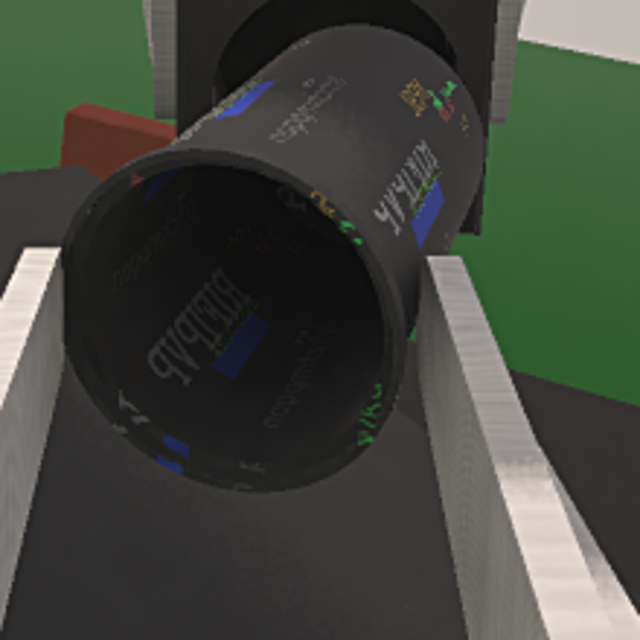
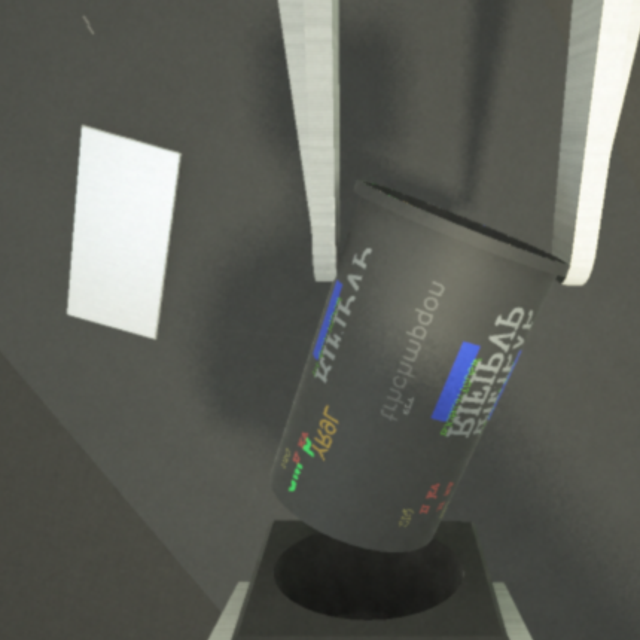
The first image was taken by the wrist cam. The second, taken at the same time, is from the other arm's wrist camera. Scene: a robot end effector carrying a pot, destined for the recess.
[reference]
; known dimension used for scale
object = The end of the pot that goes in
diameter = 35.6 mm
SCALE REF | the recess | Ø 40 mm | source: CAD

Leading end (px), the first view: (365, 140)
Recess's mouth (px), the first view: (338, 100)
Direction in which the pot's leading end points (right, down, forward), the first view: [0.33, -0.22, 0.92]
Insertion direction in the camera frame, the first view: [-0.01, -0.29, 0.96]
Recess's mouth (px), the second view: (369, 567)
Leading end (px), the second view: (353, 500)
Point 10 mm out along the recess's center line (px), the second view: (369, 524)
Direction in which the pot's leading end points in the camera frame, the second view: [-0.35, 0.88, 0.32]
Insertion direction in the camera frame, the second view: [-0.02, 0.95, 0.31]
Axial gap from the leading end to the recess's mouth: 15.4 mm
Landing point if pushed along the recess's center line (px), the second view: (353, 567)
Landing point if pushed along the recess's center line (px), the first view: (358, 100)
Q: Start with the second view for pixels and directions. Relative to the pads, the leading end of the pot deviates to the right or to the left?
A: Left
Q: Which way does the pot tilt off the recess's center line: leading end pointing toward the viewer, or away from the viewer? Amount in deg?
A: Away, 3°
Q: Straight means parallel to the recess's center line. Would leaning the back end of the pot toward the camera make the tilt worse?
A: Yes
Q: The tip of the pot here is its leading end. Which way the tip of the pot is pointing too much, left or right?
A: It points too much to the left.
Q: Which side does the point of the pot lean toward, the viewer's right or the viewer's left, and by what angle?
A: The viewer's left, 20°
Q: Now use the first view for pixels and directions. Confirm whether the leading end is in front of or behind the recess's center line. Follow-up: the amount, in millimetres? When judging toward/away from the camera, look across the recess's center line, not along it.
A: Behind, 0.6 mm
